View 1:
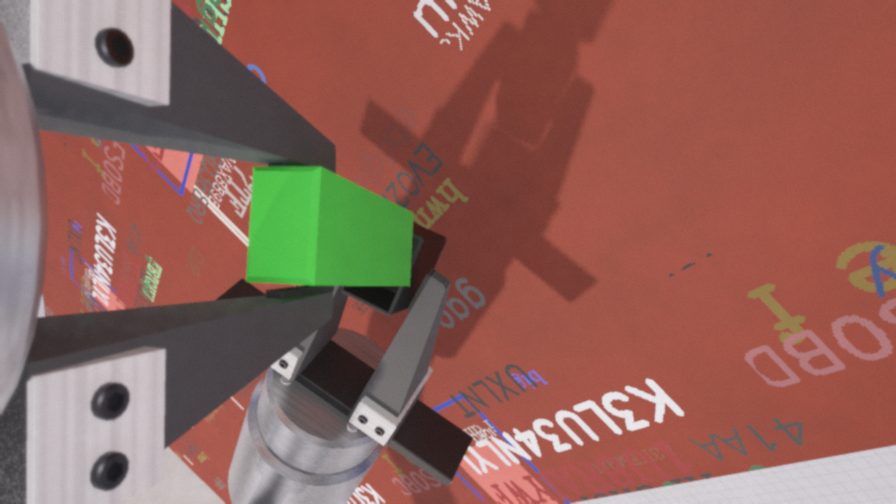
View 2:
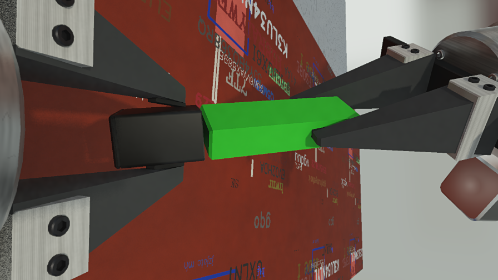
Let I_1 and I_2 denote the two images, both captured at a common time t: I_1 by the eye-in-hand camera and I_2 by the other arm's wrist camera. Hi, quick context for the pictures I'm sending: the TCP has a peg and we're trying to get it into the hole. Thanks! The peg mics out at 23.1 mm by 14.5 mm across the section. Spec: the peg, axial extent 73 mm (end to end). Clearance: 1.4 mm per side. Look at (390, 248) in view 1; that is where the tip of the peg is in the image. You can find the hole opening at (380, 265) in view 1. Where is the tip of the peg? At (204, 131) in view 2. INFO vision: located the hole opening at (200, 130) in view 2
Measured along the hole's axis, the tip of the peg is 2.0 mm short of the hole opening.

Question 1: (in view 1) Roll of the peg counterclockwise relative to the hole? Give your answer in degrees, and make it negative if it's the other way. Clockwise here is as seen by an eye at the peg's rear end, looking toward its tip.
23
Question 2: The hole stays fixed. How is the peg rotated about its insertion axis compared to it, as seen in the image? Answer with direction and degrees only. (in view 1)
counterclockwise 23 degrees
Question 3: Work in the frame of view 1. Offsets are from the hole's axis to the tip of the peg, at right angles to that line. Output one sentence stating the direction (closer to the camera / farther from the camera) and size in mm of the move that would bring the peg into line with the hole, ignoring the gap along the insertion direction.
Move it 5 mm farther from the camera.
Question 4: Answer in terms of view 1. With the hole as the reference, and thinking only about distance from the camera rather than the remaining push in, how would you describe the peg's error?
Closer to the camera than the target
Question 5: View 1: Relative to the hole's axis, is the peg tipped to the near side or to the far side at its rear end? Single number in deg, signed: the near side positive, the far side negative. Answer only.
3
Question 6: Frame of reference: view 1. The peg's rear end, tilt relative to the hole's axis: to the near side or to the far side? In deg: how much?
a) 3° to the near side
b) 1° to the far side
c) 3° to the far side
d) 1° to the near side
a
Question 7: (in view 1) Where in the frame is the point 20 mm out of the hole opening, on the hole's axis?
(356, 268)
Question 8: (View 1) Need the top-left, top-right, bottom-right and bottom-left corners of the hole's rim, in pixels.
(373, 217), (419, 239), (388, 312), (343, 289)
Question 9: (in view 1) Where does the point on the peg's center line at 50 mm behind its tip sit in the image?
(328, 234)
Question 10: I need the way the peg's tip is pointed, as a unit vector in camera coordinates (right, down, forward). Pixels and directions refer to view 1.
[0.19, 0.06, 0.98]
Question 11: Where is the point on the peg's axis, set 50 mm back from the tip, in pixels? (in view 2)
(306, 122)
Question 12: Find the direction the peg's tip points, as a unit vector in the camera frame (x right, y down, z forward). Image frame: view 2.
[-0.95, 0.09, -0.30]
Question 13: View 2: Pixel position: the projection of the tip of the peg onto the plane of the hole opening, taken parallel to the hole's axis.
(199, 131)
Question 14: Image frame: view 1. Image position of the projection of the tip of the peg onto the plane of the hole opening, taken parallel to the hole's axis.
(392, 248)
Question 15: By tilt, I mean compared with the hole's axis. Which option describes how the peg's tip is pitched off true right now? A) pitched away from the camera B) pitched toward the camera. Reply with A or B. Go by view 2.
B
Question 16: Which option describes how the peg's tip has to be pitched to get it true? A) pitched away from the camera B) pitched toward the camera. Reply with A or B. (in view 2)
A
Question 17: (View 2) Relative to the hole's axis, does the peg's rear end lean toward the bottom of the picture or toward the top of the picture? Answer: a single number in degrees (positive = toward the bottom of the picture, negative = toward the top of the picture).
-1
